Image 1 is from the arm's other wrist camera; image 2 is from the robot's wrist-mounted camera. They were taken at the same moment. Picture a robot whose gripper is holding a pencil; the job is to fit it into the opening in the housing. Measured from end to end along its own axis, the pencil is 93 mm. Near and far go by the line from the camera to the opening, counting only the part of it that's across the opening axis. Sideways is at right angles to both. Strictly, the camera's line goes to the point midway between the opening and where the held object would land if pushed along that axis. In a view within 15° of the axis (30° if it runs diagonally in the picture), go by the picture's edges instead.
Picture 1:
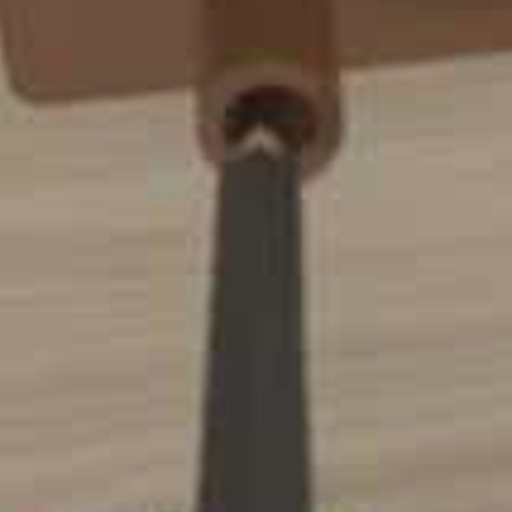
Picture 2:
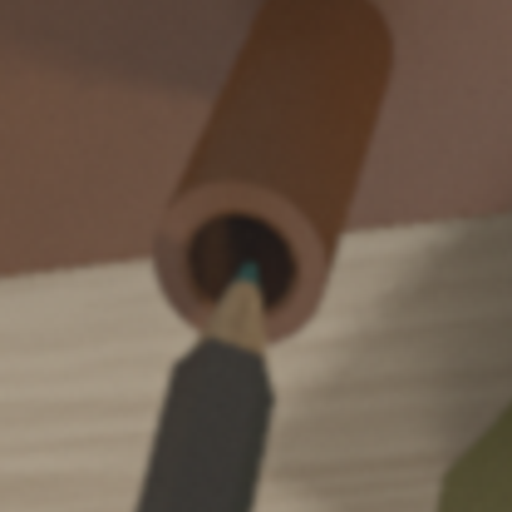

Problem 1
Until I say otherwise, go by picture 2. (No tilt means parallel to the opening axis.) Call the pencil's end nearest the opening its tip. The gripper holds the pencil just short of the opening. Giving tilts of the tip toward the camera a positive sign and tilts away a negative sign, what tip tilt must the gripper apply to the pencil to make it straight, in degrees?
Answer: -8°
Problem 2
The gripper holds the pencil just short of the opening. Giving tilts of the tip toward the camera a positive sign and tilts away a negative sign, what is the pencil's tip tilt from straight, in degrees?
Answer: +8°
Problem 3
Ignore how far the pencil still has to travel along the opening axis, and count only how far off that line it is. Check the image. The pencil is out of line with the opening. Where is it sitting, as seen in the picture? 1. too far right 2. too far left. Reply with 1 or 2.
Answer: 1
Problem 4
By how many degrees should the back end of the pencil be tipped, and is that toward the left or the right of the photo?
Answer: 4°, toward the left.
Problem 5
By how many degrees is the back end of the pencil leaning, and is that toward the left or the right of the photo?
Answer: 4°, toward the right.
